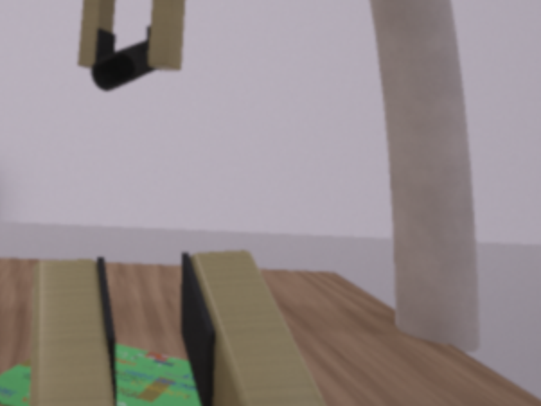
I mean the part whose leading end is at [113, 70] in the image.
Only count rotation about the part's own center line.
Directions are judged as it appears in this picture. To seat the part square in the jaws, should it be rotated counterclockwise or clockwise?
clockwise
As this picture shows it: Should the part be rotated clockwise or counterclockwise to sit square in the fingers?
clockwise
